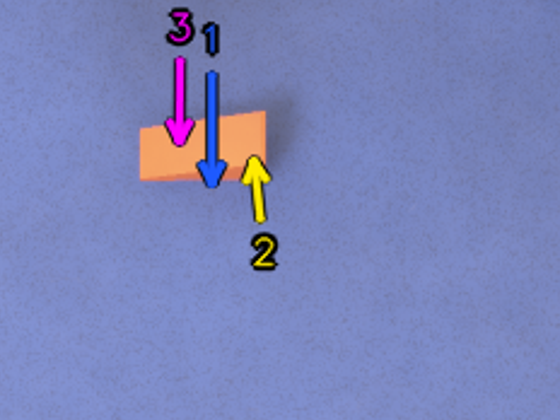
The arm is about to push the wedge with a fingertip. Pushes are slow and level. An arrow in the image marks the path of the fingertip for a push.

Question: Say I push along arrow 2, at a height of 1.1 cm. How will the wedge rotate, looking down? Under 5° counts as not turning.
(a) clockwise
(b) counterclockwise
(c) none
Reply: b
